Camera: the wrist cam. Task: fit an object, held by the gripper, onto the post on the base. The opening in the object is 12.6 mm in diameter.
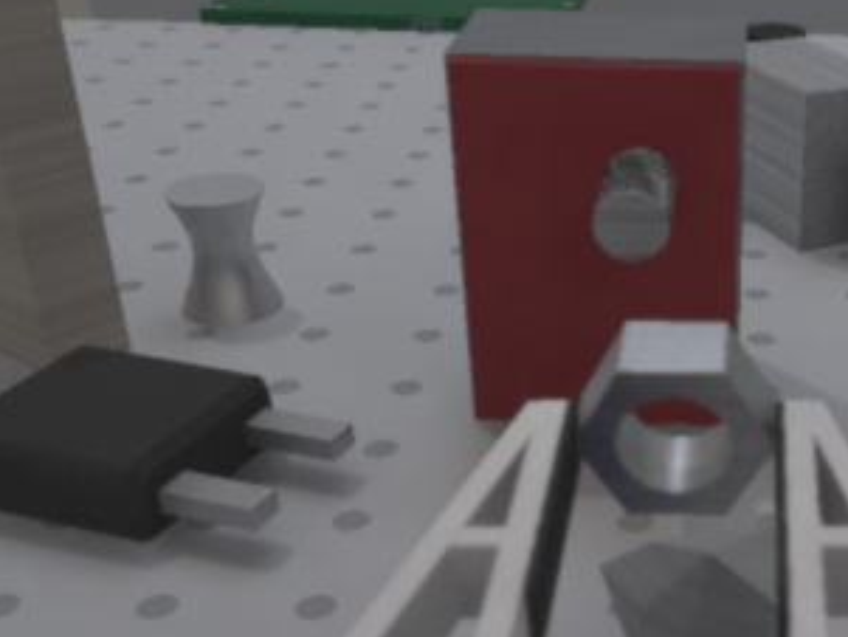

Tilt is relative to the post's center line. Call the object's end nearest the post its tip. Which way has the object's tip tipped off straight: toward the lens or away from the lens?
Toward the lens, by 6°.
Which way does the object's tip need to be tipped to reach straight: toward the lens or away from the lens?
Away from the lens, by 6°.
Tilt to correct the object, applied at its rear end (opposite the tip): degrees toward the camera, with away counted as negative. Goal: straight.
6°
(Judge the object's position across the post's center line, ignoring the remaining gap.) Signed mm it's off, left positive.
-10 mm
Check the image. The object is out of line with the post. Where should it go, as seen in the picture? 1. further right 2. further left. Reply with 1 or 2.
2
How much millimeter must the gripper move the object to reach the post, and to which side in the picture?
10 mm to the left
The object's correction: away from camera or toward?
Away from the camera.
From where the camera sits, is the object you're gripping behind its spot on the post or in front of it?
In front
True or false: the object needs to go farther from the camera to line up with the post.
True
